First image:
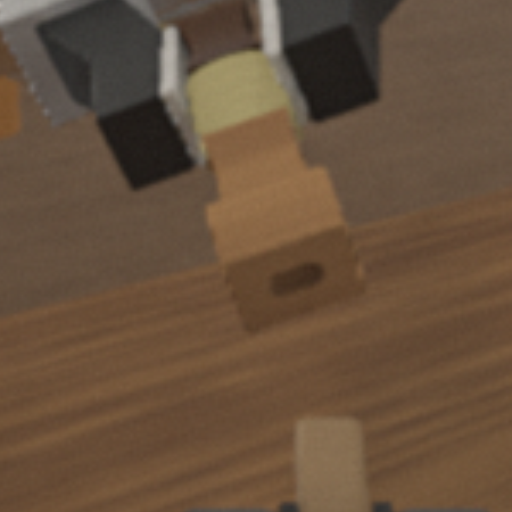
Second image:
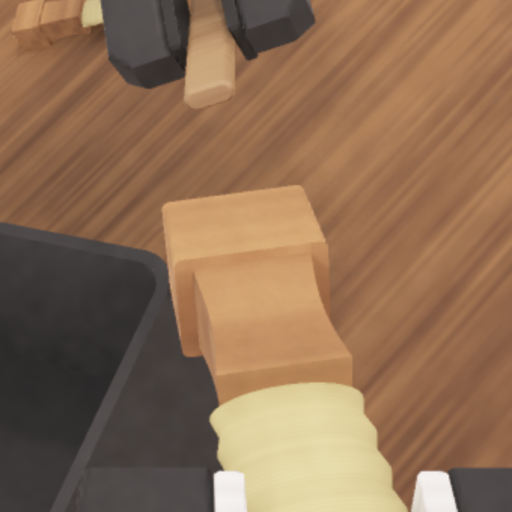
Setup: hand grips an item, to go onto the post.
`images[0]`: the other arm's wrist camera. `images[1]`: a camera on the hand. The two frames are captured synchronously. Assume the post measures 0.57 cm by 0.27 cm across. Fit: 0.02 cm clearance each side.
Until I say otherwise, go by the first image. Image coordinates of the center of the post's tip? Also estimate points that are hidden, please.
(327, 426)

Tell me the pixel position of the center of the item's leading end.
(295, 279)

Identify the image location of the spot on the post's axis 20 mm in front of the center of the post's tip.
(317, 275)

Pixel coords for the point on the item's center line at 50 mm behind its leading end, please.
(214, 28)

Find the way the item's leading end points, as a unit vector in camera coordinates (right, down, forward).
[0.17, 0.60, -0.78]

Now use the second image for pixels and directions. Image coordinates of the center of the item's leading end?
(235, 238)

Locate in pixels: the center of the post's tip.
(209, 97)

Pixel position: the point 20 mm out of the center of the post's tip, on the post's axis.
(205, 203)

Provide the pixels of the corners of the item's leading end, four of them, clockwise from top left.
(160, 201), (303, 182), (307, 274), (170, 292)

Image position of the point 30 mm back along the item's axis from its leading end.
(308, 480)

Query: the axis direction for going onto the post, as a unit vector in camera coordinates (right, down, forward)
[0.06, -0.48, 0.88]

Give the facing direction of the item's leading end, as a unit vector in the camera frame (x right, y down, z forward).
[-0.10, -0.42, 0.90]

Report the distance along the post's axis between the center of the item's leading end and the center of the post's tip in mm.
22.7 mm

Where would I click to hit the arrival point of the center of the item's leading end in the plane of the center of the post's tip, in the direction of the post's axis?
(235, 112)

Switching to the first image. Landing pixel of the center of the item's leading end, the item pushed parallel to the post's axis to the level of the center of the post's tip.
(303, 449)

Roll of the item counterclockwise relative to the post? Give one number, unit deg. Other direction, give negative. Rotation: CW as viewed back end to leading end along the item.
-17

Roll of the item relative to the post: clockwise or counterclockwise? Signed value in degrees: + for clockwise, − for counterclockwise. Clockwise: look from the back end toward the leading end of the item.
17

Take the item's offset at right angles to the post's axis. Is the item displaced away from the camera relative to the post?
Yes

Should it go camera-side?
Yes.

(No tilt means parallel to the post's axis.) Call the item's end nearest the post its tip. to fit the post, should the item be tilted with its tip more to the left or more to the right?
left

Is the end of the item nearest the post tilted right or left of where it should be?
right

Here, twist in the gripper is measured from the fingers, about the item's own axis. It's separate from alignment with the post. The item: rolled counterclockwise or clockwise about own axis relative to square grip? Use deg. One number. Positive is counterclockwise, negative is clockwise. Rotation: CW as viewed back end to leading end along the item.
5

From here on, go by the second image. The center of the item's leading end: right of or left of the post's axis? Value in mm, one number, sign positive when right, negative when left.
2.8
